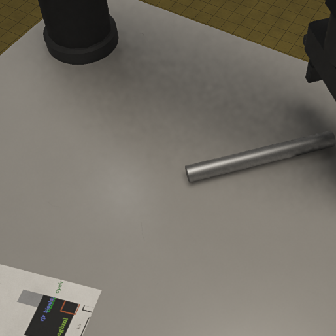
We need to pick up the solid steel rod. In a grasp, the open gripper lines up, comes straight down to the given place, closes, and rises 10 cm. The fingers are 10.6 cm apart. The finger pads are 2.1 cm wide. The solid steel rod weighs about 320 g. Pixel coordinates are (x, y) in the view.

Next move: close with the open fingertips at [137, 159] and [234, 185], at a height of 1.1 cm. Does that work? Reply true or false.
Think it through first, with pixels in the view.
Way in: clear.
The fingers overlap it by 0.7 cm from their tips.
They meet a corner or a slope.
That's too steep for friction to hold.
Answer: false
